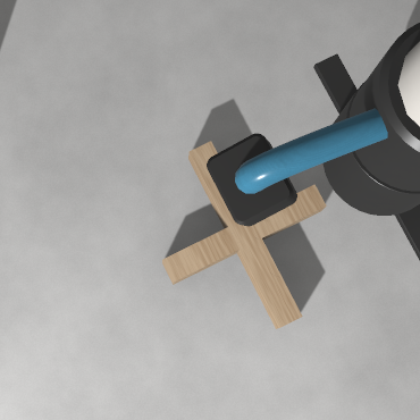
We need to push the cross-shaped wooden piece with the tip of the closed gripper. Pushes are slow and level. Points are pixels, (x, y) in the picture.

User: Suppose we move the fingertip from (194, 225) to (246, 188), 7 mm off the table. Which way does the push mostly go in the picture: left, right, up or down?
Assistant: right

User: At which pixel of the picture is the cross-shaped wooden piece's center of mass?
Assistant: (243, 234)

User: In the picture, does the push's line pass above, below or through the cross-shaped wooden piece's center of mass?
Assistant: Above it

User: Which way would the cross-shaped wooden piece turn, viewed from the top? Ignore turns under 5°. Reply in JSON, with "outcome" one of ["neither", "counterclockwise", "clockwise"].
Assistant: {"outcome": "clockwise"}
